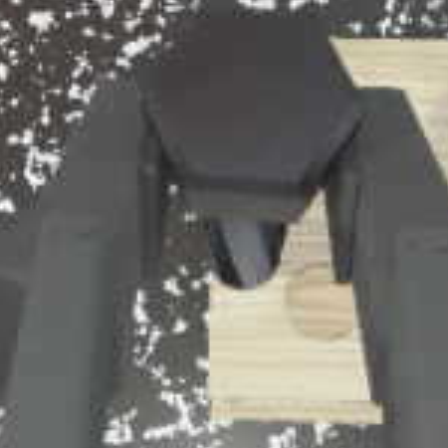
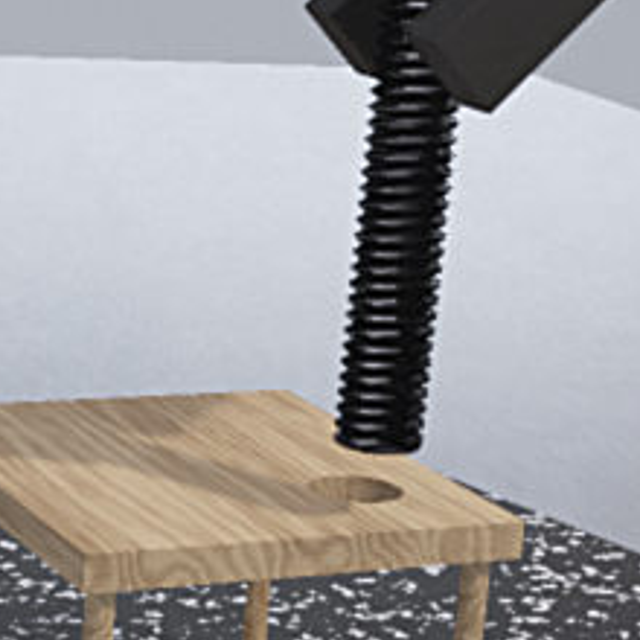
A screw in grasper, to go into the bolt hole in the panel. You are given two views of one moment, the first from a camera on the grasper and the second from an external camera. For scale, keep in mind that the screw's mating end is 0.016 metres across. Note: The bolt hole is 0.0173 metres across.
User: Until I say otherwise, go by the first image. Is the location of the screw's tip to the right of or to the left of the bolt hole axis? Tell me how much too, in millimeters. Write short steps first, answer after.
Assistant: Tip at [243, 253], bolt hole at [323, 301]
Gap along the axis ≈ 13.6 mm
Pushed straight in, it lands at [242, 267]
Its miss has a component of 80.2 px left
Scale that way ≈ 4.58 px/mm
Offset = 80.2 / 4.58 = 17.5 mm
Answer: 17.5 mm left
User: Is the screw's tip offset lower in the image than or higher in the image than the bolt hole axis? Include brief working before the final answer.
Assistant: Tip at [243, 253], bolt hole at [323, 301]
Gap along the axis ≈ 13.6 mm
Pushed straight in, it lands at [242, 267]
Its miss has a component of 33.9 px toward the top of the picture
Scale that way ≈ 4.57 px/mm
Offset = 33.9 / 4.57 = 7.4 mm
Answer: higher
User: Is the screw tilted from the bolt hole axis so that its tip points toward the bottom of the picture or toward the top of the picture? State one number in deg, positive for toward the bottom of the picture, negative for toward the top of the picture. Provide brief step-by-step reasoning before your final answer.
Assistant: Tip at [243, 253]
50 mm back along its center line: [246, 190]
If it were straight, that would be at [248, 185]
The difference has a component of 5.1 px toward the bottom of the picture
At about 5.88 px/mm, that's 5.1 / 5.88 = 0.9 mm
Its top leans asin(0.9 / 50) = 1° that way, so its tip points toward the top of the picture
Answer: -1
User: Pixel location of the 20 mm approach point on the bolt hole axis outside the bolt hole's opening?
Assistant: [332, 283]
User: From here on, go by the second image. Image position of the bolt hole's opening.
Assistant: [356, 488]
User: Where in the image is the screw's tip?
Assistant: [377, 444]
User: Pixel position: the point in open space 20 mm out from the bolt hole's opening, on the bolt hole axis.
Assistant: [365, 380]
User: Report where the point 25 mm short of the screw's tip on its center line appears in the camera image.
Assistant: [392, 301]
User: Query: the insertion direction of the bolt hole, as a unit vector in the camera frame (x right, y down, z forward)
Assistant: [-0.07, 0.95, 0.29]
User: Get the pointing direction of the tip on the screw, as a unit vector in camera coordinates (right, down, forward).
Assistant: [-0.09, 0.95, 0.29]
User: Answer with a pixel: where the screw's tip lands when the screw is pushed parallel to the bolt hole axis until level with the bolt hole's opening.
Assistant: [369, 520]
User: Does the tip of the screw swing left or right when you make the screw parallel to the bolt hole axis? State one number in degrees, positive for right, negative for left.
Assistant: 1
